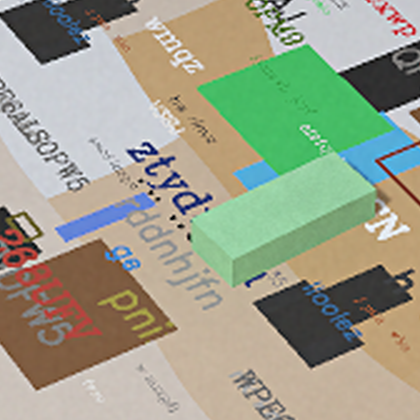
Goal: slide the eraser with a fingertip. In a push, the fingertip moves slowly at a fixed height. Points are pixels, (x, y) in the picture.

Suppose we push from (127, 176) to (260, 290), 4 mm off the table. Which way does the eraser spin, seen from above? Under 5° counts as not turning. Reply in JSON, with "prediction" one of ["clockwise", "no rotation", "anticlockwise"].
{"prediction": "anticlockwise"}
